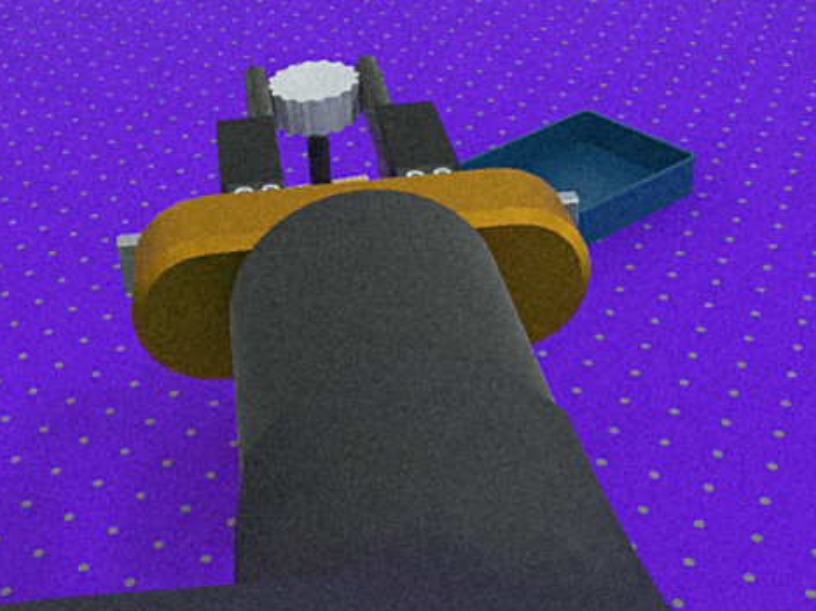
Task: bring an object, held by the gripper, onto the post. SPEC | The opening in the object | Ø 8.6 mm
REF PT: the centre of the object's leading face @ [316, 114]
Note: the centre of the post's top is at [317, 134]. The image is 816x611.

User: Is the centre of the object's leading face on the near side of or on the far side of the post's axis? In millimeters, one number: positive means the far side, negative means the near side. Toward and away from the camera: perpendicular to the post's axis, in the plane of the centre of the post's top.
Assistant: -8

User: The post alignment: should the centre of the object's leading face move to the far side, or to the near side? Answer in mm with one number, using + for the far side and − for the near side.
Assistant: 8
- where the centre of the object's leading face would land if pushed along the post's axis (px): [319, 144]
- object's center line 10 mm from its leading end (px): [314, 89]
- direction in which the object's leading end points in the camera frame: [0.11, 0.84, 0.53]
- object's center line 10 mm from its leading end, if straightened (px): [315, 89]
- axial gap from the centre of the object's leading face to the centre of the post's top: 12 mm
